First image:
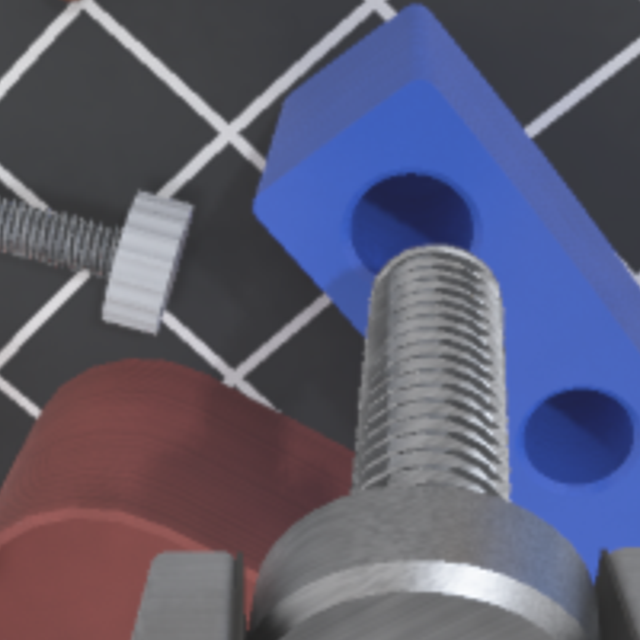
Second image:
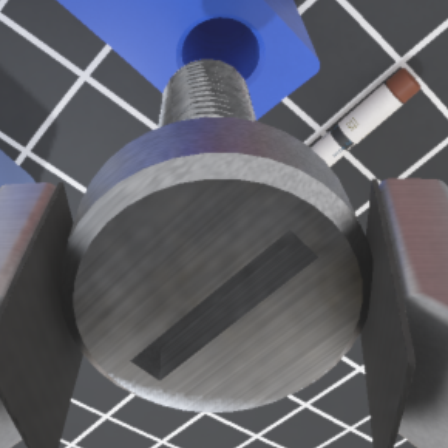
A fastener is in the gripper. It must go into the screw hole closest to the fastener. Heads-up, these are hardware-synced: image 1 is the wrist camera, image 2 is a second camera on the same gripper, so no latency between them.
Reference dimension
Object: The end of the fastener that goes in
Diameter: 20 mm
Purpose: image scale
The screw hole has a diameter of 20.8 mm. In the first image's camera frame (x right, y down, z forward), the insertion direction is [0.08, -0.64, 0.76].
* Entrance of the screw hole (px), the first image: [411, 234]
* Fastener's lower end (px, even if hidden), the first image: [437, 298]
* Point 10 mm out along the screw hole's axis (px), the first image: [412, 257]
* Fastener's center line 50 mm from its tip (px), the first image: [429, 520]
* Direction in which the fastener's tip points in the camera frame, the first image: [0.10, -0.73, 0.68]
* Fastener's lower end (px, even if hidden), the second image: [206, 98]
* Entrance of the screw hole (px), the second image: [220, 55]
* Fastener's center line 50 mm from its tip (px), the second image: [211, 197]
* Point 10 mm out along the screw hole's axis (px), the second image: [221, 69]
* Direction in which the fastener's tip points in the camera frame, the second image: [-0.12, -0.58, 0.80]
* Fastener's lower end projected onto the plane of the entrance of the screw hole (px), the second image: [207, 57]
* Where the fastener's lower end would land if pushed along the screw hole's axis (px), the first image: [433, 233]
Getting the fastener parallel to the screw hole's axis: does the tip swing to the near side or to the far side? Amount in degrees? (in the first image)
Far side, 7 degrees
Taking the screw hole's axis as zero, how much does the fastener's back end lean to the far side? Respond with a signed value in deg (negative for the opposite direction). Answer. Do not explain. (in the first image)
+7
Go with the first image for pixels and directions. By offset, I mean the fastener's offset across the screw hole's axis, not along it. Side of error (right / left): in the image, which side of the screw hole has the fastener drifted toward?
Right
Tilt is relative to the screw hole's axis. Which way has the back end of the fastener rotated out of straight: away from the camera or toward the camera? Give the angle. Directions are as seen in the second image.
Toward the camera, 7°
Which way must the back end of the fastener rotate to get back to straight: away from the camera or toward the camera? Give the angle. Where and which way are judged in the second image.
Away from the camera, 7°
